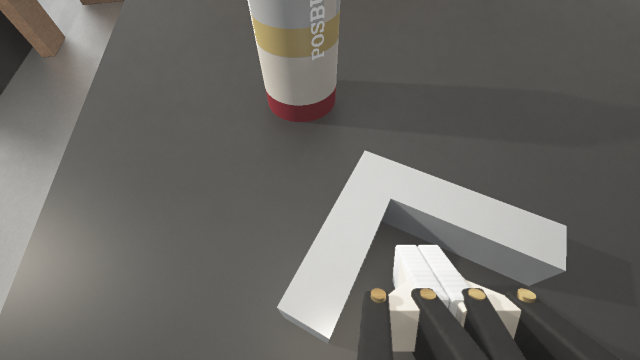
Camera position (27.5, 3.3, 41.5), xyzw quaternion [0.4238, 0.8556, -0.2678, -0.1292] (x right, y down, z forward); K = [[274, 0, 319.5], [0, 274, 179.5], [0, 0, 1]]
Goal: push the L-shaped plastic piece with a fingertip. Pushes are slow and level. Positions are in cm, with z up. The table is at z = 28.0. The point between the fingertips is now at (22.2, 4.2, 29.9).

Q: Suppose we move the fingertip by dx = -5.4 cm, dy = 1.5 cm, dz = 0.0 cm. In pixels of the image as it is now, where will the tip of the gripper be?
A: (492, 195)

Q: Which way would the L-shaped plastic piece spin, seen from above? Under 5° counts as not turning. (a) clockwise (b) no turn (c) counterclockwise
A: c

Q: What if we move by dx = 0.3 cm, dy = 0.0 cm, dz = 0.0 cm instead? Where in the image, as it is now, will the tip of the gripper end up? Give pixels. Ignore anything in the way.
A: (412, 268)

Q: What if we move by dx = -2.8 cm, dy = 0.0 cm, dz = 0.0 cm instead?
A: (441, 217)

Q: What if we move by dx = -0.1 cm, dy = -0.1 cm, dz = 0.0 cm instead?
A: (412, 261)

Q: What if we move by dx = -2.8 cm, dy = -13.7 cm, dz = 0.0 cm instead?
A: (240, 101)

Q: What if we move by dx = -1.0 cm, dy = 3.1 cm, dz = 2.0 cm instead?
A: (527, 277)
